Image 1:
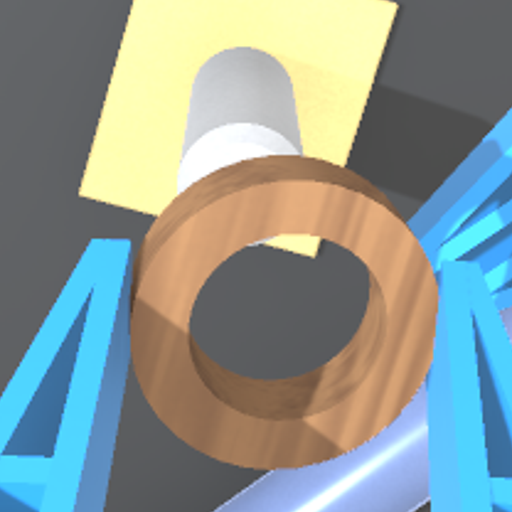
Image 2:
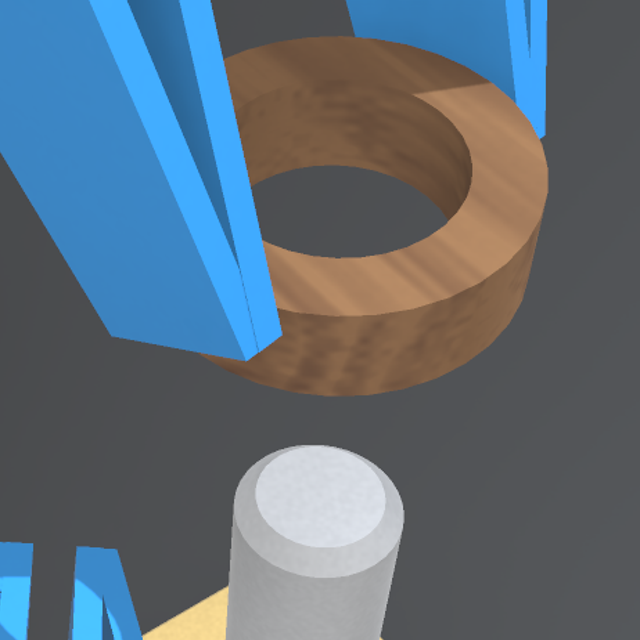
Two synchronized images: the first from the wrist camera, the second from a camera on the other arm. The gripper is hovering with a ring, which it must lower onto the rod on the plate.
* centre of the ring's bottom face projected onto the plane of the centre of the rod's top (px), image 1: (270, 188)
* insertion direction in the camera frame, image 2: [-0.01, 0.68, 0.73]
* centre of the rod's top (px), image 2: (320, 495)
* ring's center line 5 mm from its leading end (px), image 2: (336, 201)
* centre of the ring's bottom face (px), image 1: (277, 293)
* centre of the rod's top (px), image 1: (242, 190)
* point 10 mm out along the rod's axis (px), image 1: (242, 217)
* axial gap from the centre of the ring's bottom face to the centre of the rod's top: 33.6 mm
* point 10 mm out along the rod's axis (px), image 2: (329, 426)
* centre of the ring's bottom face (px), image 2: (333, 248)

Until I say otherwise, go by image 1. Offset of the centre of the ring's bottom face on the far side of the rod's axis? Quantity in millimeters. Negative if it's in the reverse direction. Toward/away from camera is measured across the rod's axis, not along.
-0.1

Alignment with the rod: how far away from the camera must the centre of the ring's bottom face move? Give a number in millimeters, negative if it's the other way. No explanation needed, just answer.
+0.1

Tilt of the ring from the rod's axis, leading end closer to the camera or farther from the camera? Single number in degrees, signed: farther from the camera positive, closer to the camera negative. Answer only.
+0.3

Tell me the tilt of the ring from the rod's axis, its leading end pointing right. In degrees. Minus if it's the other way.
-5.7

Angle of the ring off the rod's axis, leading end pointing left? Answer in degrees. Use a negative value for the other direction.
+5.7
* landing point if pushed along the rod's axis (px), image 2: (301, 519)
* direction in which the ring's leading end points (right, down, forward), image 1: [-0.22, -0.25, 0.94]
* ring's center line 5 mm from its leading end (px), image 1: (284, 313)

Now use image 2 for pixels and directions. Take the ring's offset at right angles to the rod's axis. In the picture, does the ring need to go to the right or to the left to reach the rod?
It needs to go to the right.
